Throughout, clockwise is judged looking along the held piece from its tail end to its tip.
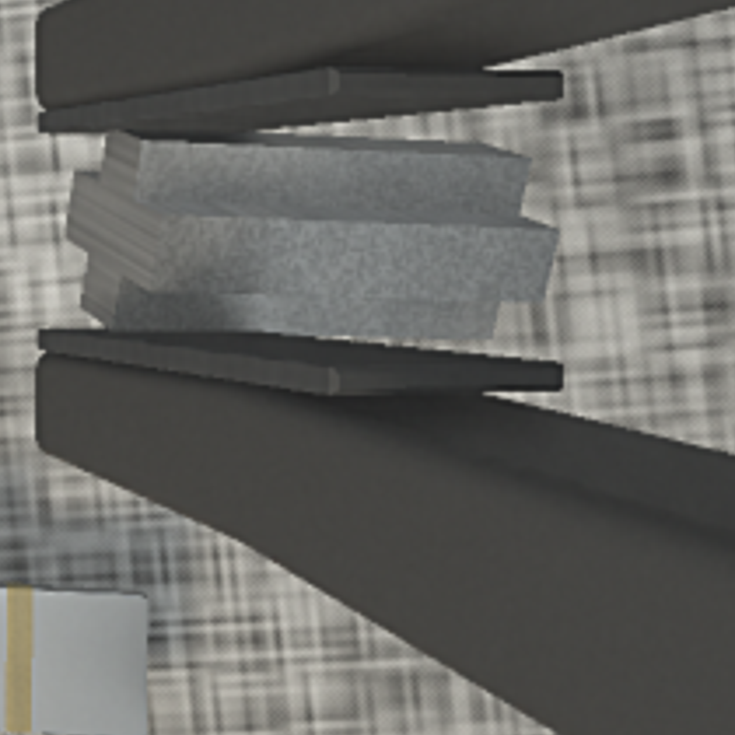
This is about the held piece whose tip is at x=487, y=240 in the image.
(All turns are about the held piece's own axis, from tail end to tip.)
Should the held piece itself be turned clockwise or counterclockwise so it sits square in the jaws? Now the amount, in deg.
counterclockwise, 15°
